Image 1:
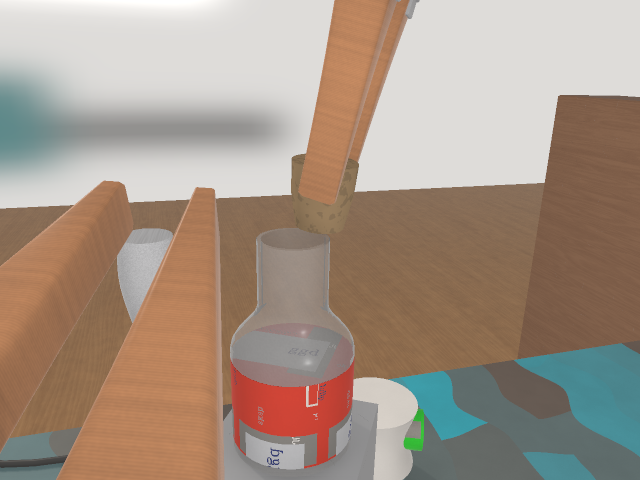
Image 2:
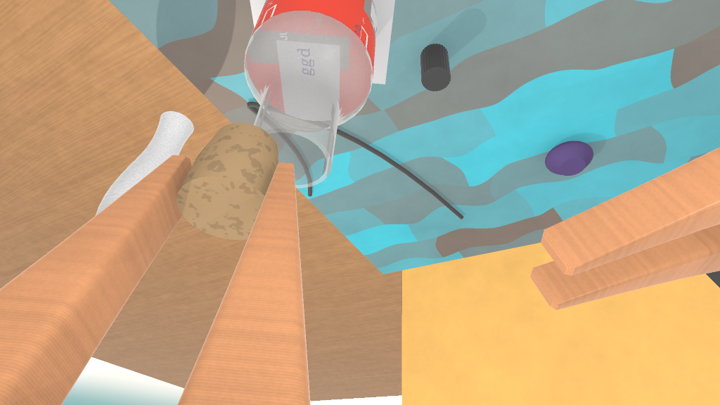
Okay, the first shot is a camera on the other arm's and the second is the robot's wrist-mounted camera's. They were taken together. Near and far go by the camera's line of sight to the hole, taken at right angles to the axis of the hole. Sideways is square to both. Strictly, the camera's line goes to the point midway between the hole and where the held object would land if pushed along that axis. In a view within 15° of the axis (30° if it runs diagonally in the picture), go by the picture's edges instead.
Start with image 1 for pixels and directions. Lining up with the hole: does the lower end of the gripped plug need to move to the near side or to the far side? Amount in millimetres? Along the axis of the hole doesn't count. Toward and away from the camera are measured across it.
10.4 mm to the near side

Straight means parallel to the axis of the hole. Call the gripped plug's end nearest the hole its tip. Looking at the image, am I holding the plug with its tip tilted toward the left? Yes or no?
Yes

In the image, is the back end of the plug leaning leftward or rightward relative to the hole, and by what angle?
Rightward, 4°

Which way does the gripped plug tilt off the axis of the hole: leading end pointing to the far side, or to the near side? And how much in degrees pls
4° to the far side

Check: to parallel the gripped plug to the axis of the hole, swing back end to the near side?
No

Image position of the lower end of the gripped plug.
(319, 225)

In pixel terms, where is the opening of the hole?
(293, 238)

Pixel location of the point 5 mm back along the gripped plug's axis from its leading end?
(320, 214)

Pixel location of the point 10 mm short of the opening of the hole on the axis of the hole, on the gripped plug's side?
(293, 214)

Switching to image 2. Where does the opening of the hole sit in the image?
(289, 160)

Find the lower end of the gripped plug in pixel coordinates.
(246, 147)

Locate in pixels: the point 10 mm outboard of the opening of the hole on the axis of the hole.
(284, 182)

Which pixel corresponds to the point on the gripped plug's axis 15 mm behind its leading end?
(236, 179)

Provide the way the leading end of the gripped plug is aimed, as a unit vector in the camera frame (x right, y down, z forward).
[0.02, -0.74, 0.67]

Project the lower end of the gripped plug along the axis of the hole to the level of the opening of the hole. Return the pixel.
(248, 142)

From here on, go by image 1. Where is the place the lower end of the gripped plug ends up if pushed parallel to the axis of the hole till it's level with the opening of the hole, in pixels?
(319, 231)

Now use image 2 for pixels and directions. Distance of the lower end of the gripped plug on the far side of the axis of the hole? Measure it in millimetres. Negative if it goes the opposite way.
-3.1
